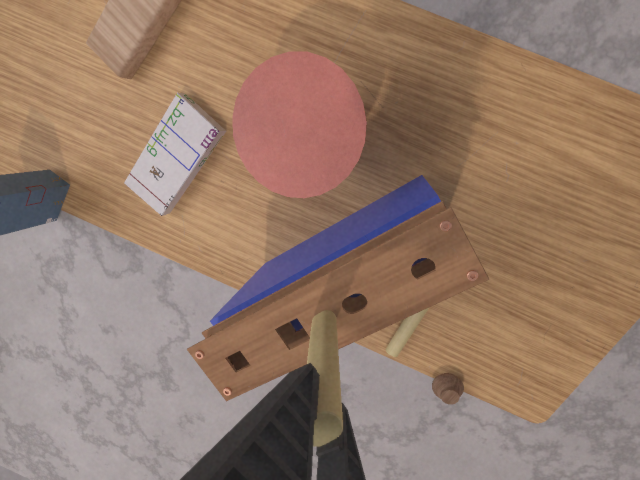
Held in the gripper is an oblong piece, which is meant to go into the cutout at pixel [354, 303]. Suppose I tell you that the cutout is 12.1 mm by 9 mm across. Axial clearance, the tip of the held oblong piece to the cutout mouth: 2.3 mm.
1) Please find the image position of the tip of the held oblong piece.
[324, 320]

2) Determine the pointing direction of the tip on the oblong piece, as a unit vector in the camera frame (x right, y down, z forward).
[0.02, -0.19, 0.98]

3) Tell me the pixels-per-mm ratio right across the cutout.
2.2

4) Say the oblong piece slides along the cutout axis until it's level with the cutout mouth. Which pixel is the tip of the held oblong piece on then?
[324, 318]

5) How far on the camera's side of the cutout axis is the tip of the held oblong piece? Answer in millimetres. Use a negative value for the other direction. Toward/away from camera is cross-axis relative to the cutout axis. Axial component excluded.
-10.0

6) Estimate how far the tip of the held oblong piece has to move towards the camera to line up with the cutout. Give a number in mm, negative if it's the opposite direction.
10.0

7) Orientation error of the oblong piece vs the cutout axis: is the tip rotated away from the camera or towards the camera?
away

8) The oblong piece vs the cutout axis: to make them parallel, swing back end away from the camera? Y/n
yes

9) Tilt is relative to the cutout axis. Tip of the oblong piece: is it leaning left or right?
Left.
